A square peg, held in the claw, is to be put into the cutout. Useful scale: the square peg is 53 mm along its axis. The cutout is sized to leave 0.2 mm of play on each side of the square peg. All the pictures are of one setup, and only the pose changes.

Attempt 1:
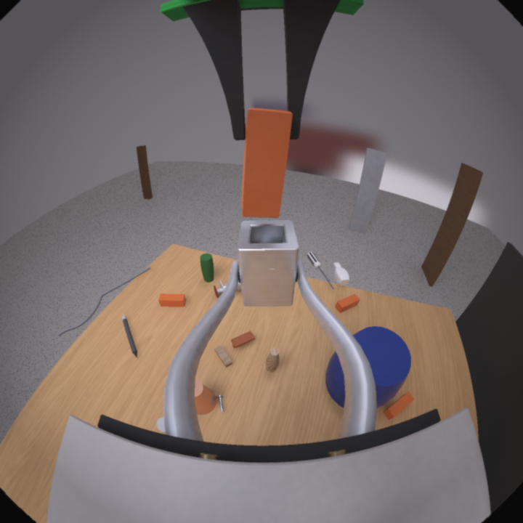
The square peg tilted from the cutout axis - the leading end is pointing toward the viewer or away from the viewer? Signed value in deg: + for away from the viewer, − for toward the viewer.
0
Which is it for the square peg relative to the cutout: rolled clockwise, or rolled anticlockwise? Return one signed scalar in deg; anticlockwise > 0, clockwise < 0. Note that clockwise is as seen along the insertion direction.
6
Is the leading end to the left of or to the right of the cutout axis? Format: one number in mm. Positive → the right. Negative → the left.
-4.5
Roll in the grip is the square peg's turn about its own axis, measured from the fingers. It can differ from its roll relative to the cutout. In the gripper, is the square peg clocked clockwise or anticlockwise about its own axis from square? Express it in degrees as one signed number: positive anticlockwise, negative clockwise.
9
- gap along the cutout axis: 11.9 mm

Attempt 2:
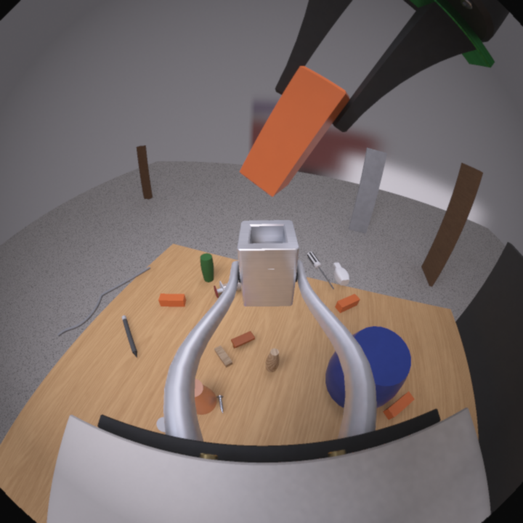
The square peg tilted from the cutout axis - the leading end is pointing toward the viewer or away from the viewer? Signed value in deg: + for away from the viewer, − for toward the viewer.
14
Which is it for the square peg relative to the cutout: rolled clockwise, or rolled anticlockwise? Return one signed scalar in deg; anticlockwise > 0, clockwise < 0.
-26
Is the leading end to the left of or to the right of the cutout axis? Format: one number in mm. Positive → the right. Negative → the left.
-1.4
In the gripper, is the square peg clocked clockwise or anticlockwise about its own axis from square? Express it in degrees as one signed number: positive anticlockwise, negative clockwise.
-21
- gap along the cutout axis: 31.8 mm
